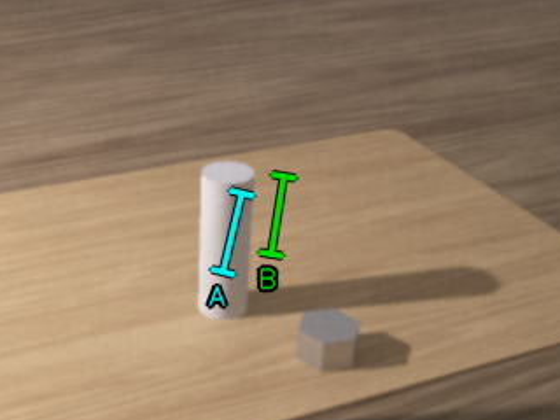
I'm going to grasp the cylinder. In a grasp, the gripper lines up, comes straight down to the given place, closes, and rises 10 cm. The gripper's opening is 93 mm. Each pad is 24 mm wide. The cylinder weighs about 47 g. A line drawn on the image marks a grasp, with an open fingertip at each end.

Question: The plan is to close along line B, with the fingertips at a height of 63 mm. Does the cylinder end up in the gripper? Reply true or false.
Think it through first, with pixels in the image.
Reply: Open fingertips: (271, 254) and (283, 176)
Way in: clear.
Between the pads: nothing. They close 2 mm to the side of it.
Answer: false
